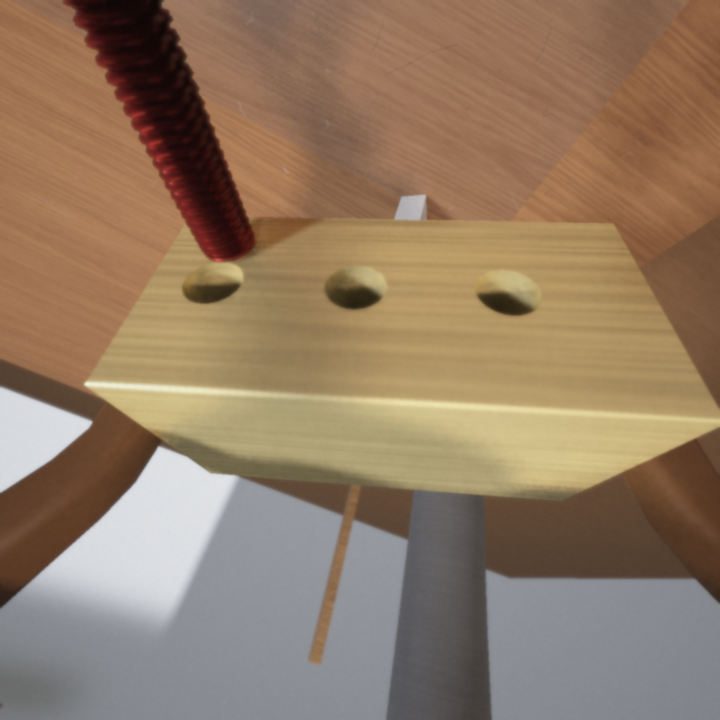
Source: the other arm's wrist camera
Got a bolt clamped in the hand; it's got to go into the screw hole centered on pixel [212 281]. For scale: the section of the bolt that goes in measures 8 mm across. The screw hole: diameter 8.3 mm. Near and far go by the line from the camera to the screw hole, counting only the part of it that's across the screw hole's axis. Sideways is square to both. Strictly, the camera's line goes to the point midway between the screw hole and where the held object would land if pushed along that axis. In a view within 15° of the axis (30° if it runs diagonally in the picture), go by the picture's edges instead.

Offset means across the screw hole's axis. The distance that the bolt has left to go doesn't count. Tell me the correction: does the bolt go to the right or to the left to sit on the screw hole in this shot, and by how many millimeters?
To the left, 4 millimeters
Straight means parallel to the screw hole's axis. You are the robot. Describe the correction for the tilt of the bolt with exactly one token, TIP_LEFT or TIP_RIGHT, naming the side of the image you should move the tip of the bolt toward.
TIP_LEFT
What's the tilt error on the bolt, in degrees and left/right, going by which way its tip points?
2° right
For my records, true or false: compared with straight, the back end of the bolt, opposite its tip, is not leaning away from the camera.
True
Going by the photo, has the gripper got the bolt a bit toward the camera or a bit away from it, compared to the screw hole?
A bit away from the camera, 6 mm.
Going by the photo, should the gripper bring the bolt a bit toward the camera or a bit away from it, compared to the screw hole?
A bit toward the camera, 6 mm.
